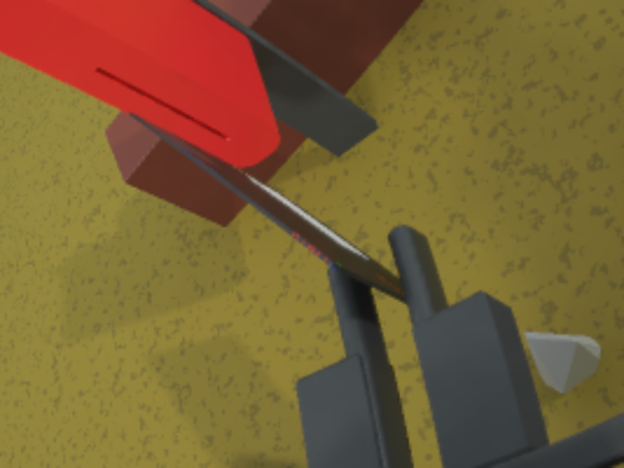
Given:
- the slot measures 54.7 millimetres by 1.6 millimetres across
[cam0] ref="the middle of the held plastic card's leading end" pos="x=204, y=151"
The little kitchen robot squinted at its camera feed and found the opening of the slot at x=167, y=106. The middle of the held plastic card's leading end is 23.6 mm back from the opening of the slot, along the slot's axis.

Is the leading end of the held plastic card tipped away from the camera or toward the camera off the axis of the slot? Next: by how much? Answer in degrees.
Away, 24°
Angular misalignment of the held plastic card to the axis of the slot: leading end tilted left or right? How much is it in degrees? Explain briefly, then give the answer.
Leading end at x=204, y=151
50 mm back along its center line: x=307, y=225
If it were straight, that would be at x=234, y=309
The difference has a component of 82.0 px right
At about 4.23 px/mm, that's 82.0 / 4.23 = 19.4 mm
Its back end leans asin(19.4 / 50) = 23° that way, so its leading end points left
So: Left, 23°
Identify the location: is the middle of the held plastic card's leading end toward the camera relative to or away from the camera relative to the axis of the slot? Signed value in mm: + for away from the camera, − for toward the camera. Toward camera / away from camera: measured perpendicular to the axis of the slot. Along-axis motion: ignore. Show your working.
Leading end at x=204, y=151, slot at x=167, y=106
Gap along the axis ≈ 23.6 mm
Pushed straight in, it lands at x=191, y=92
Its miss has a component of 8.5 px toward the camera
Scale that way ≈ 2.27 px/mm
Offset = 8.5 / 2.27 = 3.7 mm
So: -3.7
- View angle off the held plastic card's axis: 35°
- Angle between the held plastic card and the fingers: 34°
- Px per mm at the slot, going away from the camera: 2.2
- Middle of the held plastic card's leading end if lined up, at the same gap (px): x=177, y=165
